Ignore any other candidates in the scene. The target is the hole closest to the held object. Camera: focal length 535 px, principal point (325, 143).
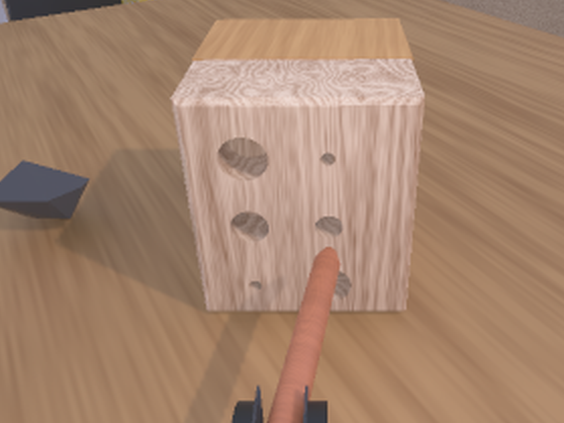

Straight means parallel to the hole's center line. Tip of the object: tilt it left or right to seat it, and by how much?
Left by 10°

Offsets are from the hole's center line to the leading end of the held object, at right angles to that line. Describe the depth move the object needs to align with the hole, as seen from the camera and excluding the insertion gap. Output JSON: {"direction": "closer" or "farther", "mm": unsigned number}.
{"direction": "closer", "mm": 3}

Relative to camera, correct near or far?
Near
